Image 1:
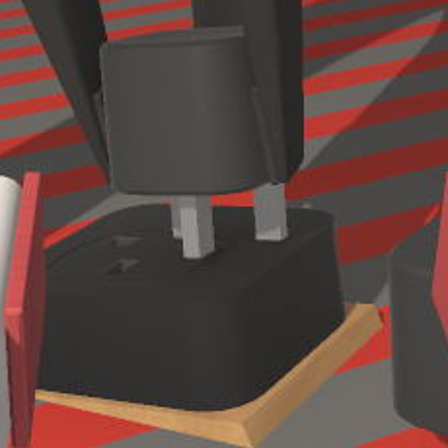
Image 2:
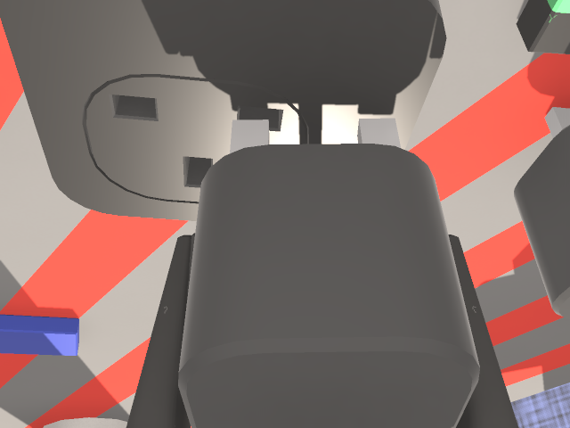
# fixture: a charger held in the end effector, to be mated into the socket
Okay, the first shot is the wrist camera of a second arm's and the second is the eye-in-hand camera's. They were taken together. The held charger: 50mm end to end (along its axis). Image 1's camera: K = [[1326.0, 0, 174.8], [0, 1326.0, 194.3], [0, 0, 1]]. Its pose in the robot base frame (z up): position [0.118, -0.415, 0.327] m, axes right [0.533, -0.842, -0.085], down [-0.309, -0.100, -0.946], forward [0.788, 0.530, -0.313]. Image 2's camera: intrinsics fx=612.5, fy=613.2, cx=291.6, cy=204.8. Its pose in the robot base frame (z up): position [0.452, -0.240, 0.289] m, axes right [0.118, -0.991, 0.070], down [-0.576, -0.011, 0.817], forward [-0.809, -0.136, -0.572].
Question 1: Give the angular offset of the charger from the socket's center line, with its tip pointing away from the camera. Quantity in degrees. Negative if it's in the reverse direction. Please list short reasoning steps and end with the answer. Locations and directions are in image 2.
If it were straight, the charger would be seen about 51° from end-on
It's seen about 44° from end-on
Its back end leans 51 - 44 = 7° toward the camera, so its tip points away from the camera
Answer: 7
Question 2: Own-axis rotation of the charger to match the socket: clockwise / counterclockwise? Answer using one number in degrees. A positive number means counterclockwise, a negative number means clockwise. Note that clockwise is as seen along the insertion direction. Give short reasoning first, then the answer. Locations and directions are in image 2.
Across its tip, its midline runs from x=237, y=165 to x=387, y=163
Matched to the socket, that would run from x=237, y=159 to x=385, y=170
So it's rolled about 7° counterclockwise
Answer: -7
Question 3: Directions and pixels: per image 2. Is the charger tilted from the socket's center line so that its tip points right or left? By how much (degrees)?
Left, 1°
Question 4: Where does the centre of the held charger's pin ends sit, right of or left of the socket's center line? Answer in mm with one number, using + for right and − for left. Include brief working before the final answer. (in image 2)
Tip at x=312, y=164, socket at x=197, y=148
Gap along the axis ≈ 2.9 mm
Pushed straight in, it lands at x=312, y=153
Its miss has a component of 114.3 px right
Scale that way ≈ 5.27 px/mm
Offset = 114.3 / 5.27 = 21.7 mm
Answer: 21.7
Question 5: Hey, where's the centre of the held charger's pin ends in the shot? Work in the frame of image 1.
x=213, y=247
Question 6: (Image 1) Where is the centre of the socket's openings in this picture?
x=136, y=256
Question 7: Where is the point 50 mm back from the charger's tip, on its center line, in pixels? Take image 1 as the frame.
x=196, y=33
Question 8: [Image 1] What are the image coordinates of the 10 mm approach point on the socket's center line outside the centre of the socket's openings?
x=129, y=217
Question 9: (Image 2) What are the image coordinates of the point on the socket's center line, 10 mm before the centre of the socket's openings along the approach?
x=192, y=190
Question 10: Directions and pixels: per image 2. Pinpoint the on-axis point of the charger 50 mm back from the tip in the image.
x=325, y=426
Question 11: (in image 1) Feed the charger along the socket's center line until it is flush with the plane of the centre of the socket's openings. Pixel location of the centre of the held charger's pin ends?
x=214, y=259
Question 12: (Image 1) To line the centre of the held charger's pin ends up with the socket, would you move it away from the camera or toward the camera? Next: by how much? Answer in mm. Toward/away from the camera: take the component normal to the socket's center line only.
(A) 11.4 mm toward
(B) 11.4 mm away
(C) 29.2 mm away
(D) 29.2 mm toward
B
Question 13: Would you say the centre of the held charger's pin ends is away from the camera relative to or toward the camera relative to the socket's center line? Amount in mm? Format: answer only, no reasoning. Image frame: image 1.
Toward, 11.4 mm
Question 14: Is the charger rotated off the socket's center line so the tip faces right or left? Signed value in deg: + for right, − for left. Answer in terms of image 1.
-4
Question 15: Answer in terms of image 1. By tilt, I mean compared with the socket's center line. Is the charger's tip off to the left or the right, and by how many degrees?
The left, 4°
